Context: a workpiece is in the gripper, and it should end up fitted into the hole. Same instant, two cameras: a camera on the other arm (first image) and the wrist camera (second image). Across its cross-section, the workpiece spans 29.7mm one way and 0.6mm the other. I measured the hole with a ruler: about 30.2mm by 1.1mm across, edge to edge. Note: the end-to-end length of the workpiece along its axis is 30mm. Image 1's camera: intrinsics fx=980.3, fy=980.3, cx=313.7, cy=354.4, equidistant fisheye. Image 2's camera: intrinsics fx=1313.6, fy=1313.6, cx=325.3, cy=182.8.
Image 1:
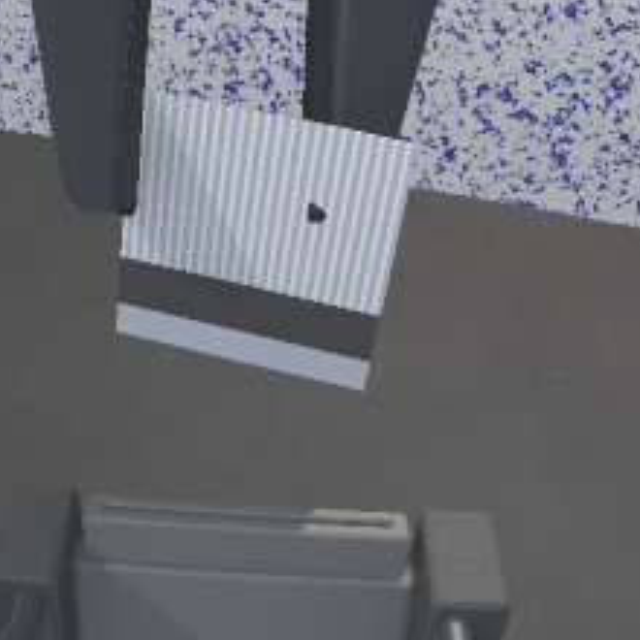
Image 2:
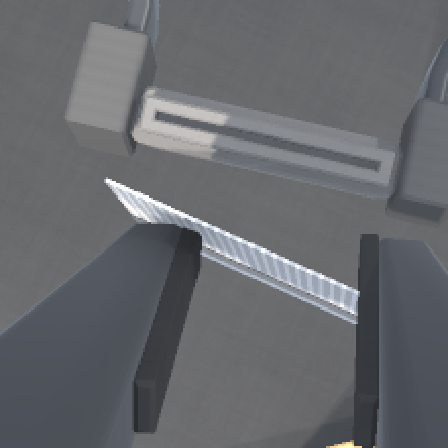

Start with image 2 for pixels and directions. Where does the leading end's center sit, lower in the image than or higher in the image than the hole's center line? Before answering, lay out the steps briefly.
Leading end at [252, 274], hole at [266, 140]
Gap along the axis ≈ 10.1 mm
Pushed straight in, it lands at [254, 270]
Its miss has a component of 129.5 px down in the image
Scale that way ≈ 7.58 px/mm
Offset = 129.5 / 7.58 = 17.1 mm
Final answer: lower

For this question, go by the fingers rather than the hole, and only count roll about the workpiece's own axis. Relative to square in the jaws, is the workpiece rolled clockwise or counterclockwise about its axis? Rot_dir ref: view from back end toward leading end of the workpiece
clockwise

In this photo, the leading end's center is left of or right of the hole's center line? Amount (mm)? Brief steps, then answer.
Leading end at [252, 274], hole at [266, 140]
Gap along the axis ≈ 10.1 mm
Pushed straight in, it lands at [254, 270]
Its miss has a component of 12.3 px left
Scale that way ≈ 7.59 px/mm
Offset = 12.3 / 7.59 = 1.6 mm
Final answer: left, 1.6 mm

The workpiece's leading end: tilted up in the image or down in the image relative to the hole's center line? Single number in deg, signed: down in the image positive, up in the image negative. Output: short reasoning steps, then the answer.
Leading end at [252, 274]
30 mm back along its center line: [236, 238]
If it were straight, that would be at [244, 292]
The difference has a component of 53.9 px up in the image
At about 9.86 px/mm, that's 53.9 / 9.86 = 5.5 mm
Its back end leans asin(5.5 / 30) = 11° that way, so its leading end points down in the image
Final answer: 11

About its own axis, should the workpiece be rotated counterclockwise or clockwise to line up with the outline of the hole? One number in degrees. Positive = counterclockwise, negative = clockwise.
11

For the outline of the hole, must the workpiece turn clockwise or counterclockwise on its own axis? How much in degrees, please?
counterclockwise, 11°
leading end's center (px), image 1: [238, 359]
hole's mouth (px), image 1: [248, 515]
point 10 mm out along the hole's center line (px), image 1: [253, 432]
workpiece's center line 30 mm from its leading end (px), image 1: [272, 114]
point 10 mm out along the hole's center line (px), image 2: [265, 137]
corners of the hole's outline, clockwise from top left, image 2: [157, 110], [377, 162], [375, 170], [155, 119]
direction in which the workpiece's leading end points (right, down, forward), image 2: [0.00, 0.19, 0.98]
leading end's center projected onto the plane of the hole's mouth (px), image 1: [234, 436]

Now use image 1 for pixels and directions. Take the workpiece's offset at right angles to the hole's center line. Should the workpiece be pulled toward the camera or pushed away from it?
pulled

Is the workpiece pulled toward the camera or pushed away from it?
pushed

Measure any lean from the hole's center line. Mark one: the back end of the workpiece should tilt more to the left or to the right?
left

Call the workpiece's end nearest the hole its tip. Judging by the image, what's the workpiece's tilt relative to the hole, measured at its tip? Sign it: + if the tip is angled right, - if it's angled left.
-4°
